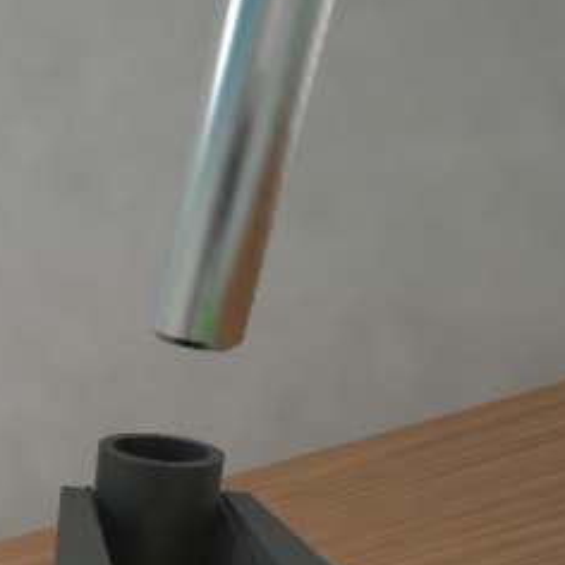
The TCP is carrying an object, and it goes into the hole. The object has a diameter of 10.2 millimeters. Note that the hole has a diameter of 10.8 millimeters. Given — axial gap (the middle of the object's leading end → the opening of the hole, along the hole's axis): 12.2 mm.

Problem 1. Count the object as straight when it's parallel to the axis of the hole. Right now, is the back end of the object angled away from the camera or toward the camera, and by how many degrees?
Toward the camera, 3.3 degrees

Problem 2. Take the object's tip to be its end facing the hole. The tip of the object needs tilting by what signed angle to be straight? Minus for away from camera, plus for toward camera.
+3.3°

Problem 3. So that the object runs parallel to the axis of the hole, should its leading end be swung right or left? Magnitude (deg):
Right, 5.8°

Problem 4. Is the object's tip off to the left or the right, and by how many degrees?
The left, 5.8°

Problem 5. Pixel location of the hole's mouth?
x=160, y=448

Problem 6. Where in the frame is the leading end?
x=193, y=342

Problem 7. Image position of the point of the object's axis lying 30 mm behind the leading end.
x=268, y=32

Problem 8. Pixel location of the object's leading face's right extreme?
x=230, y=348

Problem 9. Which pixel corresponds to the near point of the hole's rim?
x=158, y=460

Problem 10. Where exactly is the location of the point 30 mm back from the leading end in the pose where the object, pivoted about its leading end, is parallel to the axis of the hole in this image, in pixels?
x=234, y=35

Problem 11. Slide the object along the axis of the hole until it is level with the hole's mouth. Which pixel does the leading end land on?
x=179, y=448
